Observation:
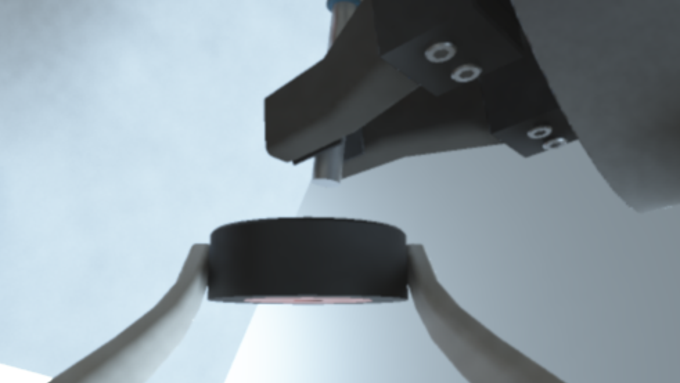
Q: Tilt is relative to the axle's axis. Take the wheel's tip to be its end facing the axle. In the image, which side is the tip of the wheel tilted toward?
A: Left

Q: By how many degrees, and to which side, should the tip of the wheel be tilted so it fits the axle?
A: 6.5° to the right

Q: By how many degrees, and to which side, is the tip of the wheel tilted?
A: 6.5° to the left

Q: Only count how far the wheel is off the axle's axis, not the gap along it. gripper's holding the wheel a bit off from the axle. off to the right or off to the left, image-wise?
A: to the left
